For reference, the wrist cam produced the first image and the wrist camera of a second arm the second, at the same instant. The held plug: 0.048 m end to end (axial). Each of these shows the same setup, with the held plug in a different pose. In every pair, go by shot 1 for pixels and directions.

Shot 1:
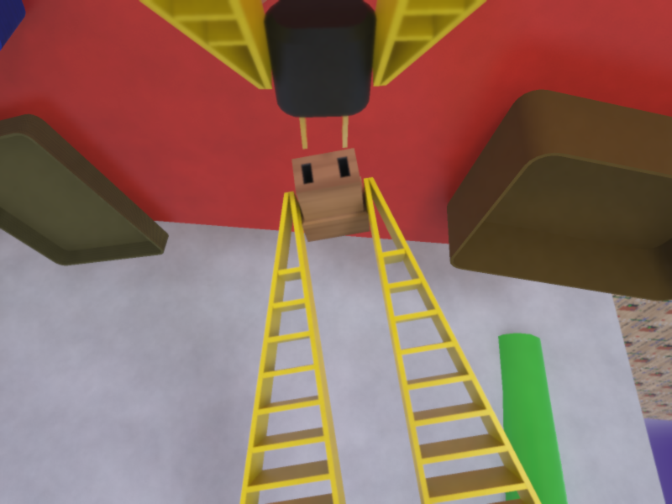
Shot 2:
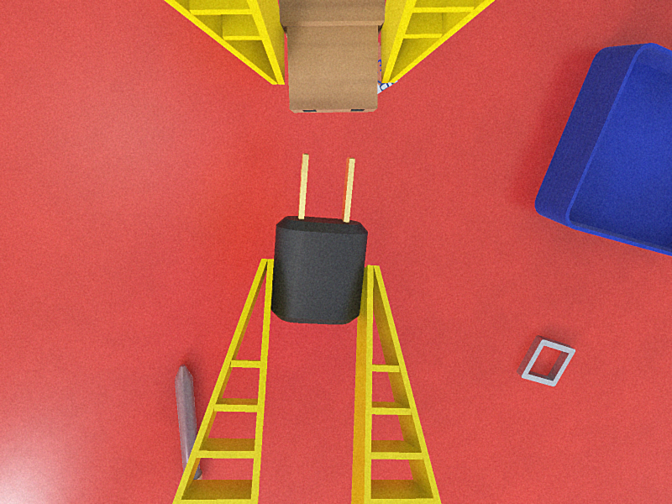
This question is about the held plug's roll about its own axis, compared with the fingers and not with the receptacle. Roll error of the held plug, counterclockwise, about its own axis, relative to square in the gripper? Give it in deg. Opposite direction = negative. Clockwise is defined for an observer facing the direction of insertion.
0

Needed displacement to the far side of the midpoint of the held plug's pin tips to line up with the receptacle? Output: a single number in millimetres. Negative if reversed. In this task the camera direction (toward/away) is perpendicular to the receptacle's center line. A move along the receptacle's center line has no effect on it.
-2.9
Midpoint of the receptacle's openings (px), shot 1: (325, 170)
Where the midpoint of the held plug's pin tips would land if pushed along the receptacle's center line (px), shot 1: (328, 162)

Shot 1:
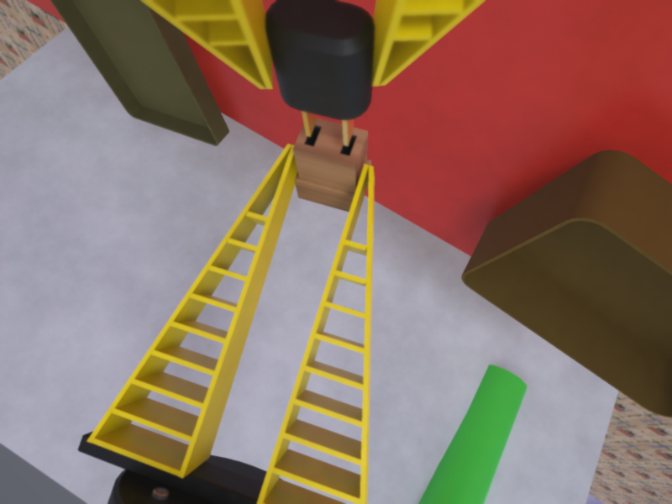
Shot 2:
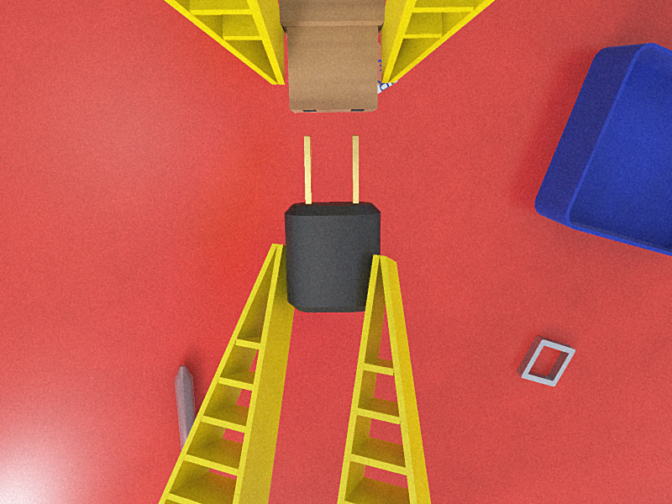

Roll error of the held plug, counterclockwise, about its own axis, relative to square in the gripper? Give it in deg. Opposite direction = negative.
-20

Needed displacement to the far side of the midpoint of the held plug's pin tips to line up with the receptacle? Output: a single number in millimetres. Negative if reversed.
1.9
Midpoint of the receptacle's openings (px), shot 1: (330, 140)
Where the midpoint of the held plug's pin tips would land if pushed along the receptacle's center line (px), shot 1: (330, 144)

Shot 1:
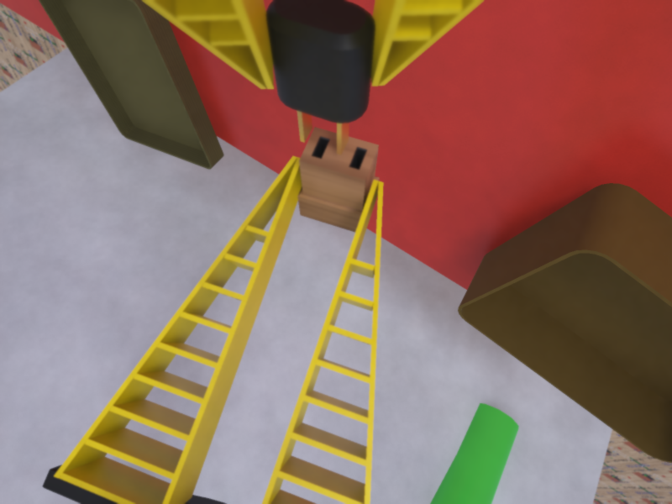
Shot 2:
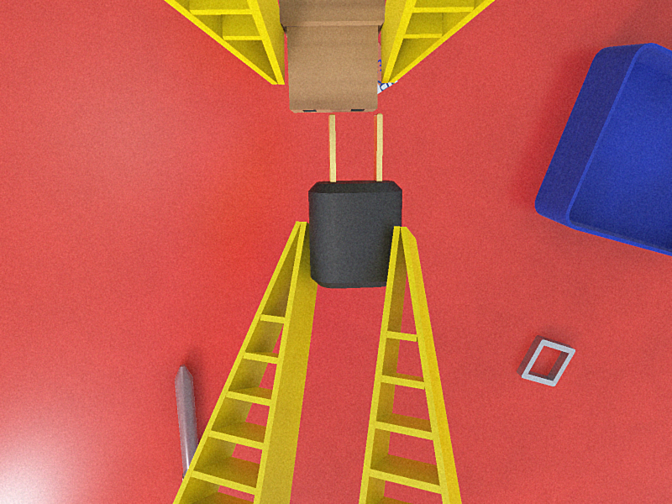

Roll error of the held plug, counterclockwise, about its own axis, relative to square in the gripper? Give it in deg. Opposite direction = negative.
-25

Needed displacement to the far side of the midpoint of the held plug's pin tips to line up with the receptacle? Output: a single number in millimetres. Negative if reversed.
-3.9
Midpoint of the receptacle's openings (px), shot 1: (339, 152)
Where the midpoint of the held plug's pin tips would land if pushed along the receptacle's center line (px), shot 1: (324, 143)
